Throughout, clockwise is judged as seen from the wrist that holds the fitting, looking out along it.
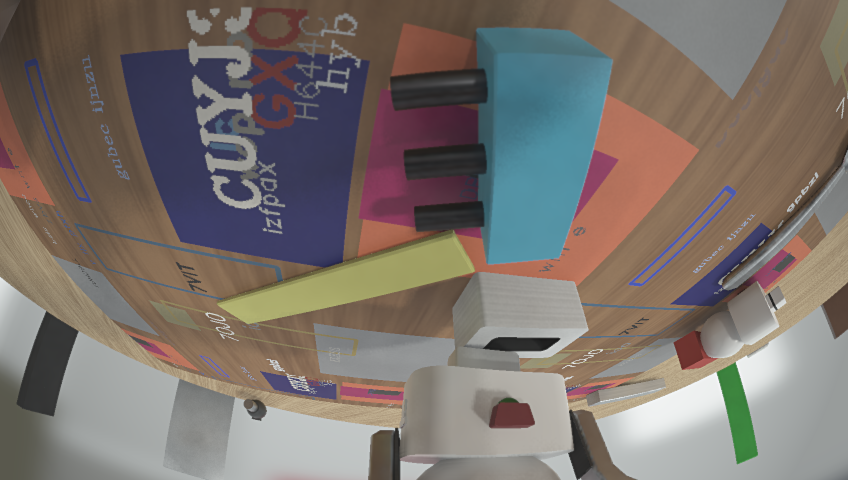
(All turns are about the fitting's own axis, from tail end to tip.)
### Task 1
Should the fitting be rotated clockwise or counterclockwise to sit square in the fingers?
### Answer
Counterclockwise
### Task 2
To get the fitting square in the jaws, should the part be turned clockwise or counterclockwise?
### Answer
Counterclockwise
